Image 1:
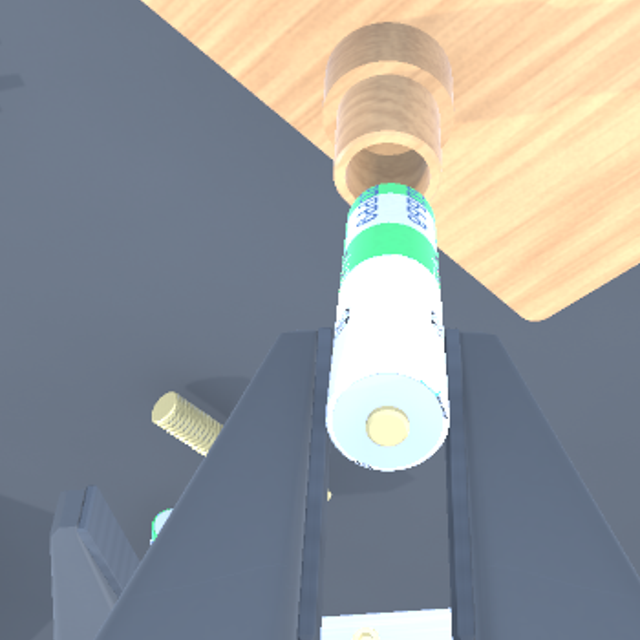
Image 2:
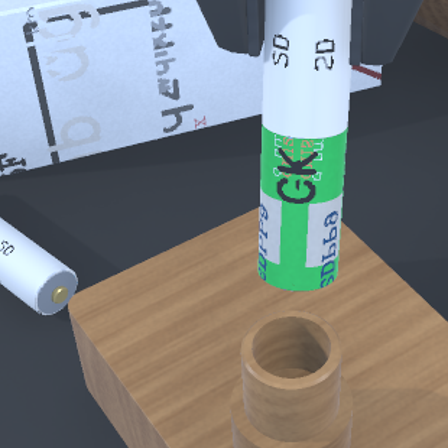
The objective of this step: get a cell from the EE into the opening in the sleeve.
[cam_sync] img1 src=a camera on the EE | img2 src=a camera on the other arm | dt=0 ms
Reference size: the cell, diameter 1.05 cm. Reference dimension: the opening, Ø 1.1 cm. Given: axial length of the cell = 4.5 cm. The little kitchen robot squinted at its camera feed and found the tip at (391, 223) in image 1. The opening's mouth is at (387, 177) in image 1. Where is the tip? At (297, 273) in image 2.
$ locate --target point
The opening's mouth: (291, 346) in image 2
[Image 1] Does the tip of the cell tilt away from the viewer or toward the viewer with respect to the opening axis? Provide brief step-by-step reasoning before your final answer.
If it were straight, the cell would be seen about 41° from end-on
It's seen about 22° from end-on
Its rear end leans 41 - 22 = 19° toward the viewer, so its tip points away from the viewer
Answer: Away

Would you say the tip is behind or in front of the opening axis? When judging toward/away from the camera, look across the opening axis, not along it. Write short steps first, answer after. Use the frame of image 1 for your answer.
Image 1: tip at (391, 223), opening at (387, 177)
Image 2: tip at (297, 273), opening at (291, 346)
Let g be the gap along the axis, d the offset away from image 1's camera, and s the offset to the right in image 1
s ≈ 0.5 mm
In image 1 it looks 5.4 mm out along the axis: 0.62 g + 0.79 d = 5.4
In image 2 it looks 9.6 mm out along the axis: 0.63 g - 0.77 d - 0.12 s = 9.6
Solving: g = 12.1 mm, d = -2.7 mm
Answer: In front
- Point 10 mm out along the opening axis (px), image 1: (387, 228)
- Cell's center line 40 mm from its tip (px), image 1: (388, 397)
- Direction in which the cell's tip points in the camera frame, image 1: [0.00, -0.47, 0.88]
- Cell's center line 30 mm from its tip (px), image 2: (308, 51)
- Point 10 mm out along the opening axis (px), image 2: (291, 298)
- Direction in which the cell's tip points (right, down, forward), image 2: [-0.05, 0.89, 0.45]
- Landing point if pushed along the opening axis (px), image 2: (297, 332)
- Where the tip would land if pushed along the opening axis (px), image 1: (391, 161)

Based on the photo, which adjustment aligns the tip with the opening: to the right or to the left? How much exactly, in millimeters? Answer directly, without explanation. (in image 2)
Left, 0.9 mm

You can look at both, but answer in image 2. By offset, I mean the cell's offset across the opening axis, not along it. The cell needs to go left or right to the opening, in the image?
Left

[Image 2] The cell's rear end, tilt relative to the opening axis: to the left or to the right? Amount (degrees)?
Right, 2°

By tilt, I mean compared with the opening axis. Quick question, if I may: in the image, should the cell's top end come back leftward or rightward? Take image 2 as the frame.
It should come back 2° leftward.
